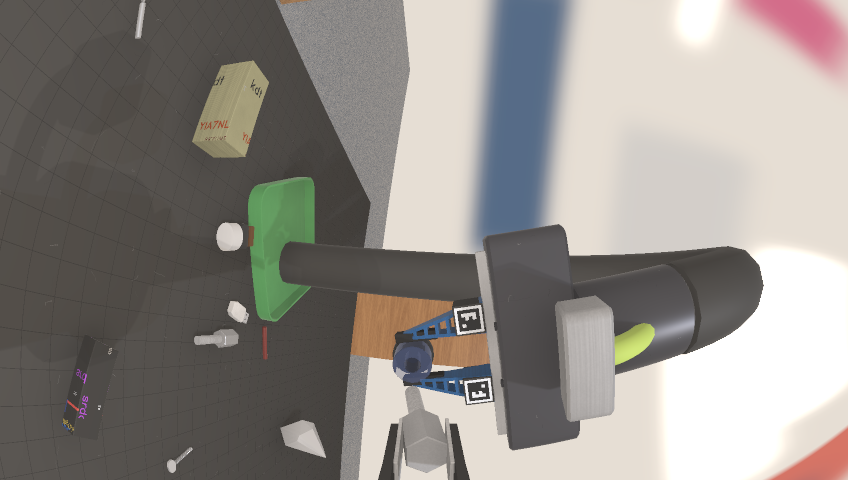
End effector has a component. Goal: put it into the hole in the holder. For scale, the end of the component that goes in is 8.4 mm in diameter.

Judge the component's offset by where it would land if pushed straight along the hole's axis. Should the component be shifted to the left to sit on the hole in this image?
Yes

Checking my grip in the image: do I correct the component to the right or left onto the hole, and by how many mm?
Left, 1.4 mm

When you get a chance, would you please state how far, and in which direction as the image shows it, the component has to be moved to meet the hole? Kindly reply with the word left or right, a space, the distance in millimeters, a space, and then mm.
left 1.4 mm

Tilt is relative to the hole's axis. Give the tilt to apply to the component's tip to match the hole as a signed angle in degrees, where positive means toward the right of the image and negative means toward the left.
+7°

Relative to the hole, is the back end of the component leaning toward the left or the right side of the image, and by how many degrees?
Toward the right side, 7 degrees

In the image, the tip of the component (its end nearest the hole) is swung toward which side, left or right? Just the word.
left

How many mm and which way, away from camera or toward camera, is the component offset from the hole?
14.2 mm away from the camera.

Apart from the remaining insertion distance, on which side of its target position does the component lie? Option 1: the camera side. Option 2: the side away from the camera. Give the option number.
2

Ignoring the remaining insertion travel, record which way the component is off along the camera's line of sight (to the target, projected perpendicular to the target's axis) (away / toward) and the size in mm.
Away, 14.2 mm
